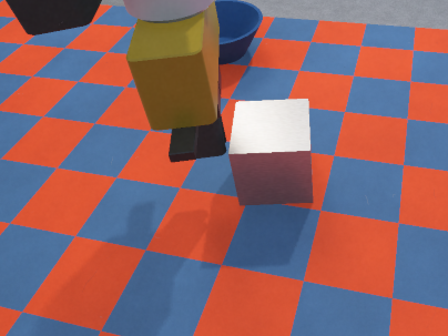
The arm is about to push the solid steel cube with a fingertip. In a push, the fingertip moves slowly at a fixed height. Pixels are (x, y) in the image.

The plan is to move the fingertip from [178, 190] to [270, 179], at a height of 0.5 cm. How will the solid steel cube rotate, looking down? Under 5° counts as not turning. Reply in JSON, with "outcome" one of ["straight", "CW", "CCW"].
{"outcome": "CCW"}
